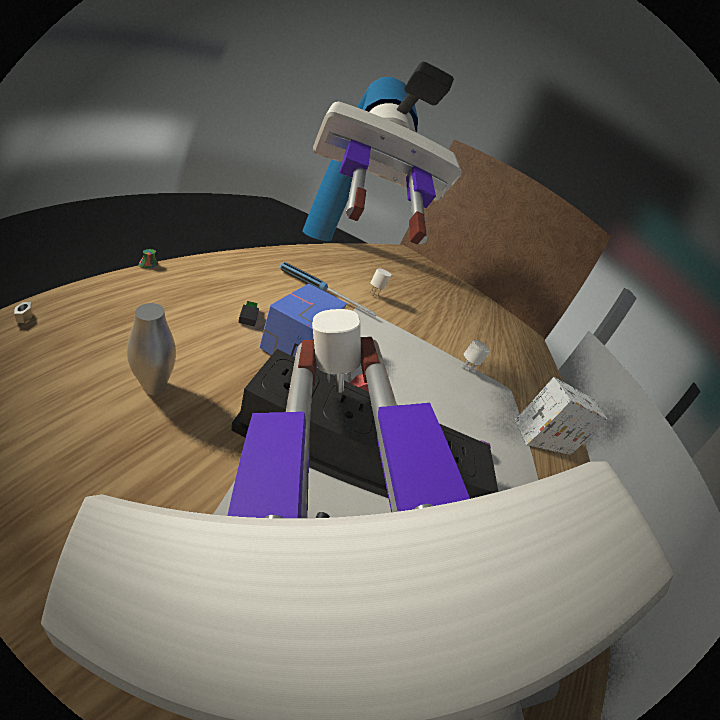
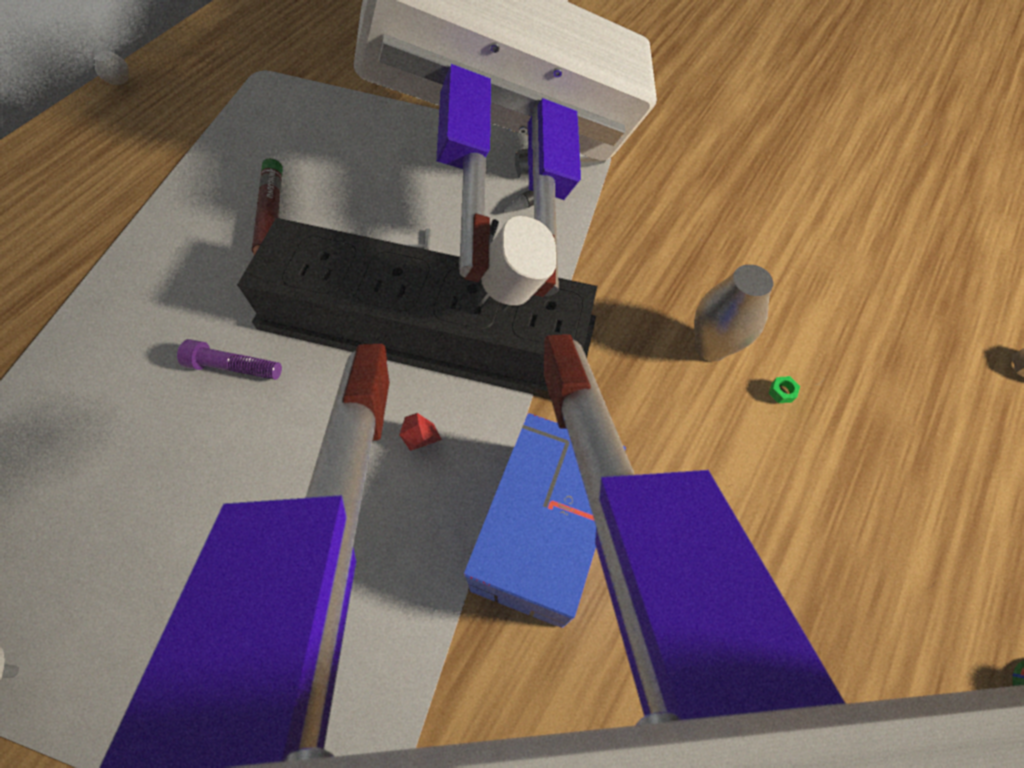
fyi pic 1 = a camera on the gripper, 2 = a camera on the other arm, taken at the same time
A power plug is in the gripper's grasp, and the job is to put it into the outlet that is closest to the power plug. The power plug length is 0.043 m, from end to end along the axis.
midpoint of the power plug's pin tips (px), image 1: [339, 384]
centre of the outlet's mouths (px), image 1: [350, 408]
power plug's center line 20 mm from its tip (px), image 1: [338, 356]
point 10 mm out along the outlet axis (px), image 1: [357, 397]
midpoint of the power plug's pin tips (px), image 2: [491, 293]
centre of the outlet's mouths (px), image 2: [469, 297]
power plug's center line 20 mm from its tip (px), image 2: [508, 273]
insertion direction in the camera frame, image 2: [-0.01, 0.46, 0.89]
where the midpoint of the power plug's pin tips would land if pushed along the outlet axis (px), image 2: [492, 307]
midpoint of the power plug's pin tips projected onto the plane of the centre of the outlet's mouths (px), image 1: [333, 397]
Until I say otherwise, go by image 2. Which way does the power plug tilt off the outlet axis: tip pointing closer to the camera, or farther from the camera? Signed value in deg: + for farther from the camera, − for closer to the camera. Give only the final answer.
7
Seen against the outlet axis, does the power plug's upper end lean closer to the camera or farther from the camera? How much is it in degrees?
7° closer
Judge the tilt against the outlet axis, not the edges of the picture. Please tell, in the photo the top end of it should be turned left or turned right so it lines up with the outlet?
left
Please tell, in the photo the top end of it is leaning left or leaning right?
right
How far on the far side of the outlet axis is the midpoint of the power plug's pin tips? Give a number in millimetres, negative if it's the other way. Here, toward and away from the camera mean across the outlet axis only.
-6.7
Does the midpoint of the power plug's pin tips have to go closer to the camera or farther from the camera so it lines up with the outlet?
farther
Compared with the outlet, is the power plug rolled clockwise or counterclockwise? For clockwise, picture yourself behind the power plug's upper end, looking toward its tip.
counterclockwise
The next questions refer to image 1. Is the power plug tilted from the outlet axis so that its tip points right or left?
right
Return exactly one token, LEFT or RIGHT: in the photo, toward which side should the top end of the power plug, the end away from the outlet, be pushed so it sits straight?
RIGHT
